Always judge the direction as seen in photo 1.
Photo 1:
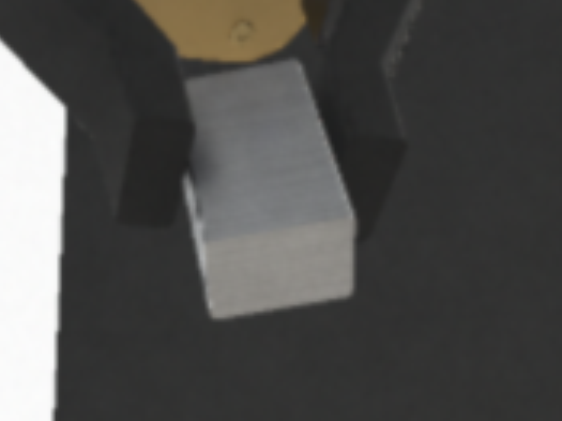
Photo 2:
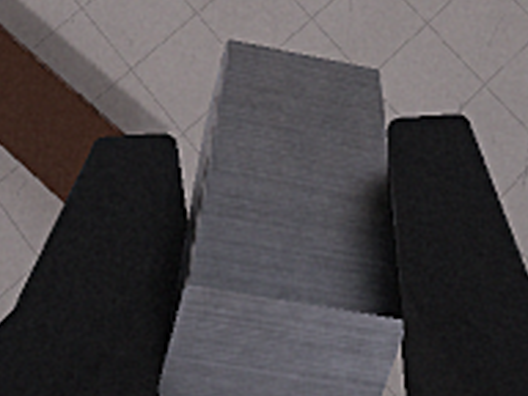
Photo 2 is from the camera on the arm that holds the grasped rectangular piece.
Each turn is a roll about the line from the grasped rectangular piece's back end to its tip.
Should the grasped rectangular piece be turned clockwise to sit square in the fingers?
yes
